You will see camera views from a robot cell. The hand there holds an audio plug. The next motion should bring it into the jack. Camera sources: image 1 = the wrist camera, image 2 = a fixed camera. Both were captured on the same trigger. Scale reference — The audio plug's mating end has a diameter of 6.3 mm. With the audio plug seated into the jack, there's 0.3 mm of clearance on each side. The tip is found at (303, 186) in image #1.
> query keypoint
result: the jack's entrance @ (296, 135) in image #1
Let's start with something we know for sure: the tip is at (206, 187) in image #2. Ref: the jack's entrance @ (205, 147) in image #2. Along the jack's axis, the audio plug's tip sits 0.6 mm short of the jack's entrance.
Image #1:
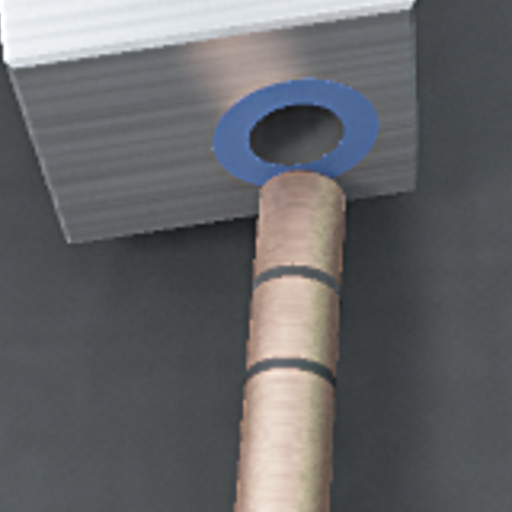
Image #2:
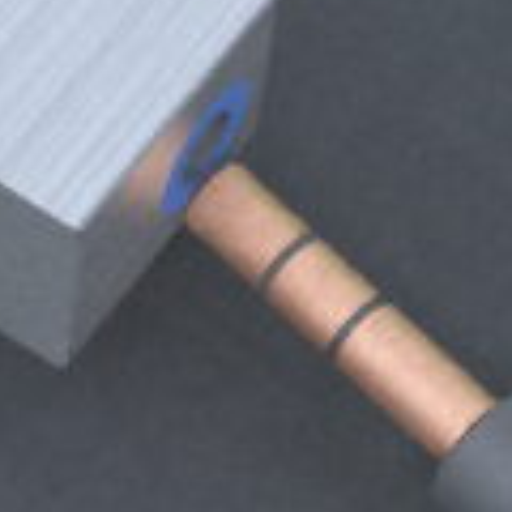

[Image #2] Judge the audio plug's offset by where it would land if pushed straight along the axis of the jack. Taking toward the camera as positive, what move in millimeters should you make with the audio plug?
4.7 mm
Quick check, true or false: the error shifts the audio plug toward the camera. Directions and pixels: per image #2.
False
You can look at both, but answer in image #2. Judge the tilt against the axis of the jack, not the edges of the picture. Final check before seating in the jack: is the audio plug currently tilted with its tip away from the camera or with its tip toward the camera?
It is tilted with its tip 6° away from the camera.
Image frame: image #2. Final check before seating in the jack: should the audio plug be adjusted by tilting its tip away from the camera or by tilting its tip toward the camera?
It should be adjusted by tilting its tip 6° toward the camera.
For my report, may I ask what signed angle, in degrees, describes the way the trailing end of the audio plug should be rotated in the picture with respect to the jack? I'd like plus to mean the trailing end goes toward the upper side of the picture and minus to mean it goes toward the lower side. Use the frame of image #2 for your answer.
+11°
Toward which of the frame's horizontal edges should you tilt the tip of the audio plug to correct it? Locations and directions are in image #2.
Toward the bottom edge
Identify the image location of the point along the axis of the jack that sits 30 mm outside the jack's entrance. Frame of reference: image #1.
(367, 502)
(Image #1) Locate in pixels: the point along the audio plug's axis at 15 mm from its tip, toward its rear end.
(292, 360)
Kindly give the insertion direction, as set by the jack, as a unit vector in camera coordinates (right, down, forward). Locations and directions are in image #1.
[-0.19, -0.88, 0.43]
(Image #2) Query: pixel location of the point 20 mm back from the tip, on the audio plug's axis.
(388, 356)
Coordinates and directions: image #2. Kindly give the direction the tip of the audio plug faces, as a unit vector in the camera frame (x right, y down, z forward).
[-0.67, -0.63, 0.40]
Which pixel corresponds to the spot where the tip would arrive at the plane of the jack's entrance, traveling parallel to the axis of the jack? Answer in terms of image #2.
(199, 183)
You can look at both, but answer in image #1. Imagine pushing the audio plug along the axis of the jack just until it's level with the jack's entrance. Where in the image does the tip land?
(302, 180)
